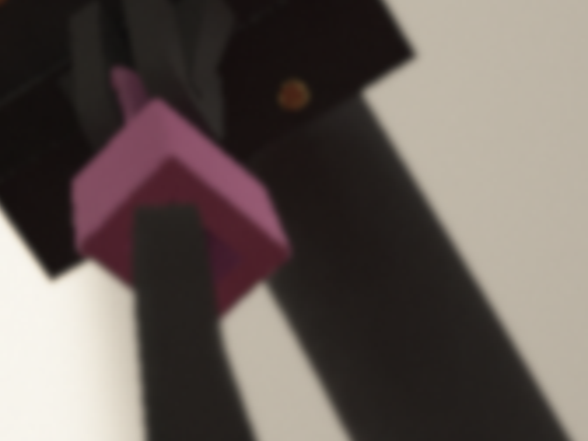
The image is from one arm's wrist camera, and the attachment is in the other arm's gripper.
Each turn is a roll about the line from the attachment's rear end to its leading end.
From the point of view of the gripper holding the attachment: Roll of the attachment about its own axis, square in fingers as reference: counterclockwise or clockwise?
clockwise
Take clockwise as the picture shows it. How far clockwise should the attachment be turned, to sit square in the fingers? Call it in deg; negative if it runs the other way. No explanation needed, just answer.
14.6
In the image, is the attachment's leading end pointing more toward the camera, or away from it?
toward
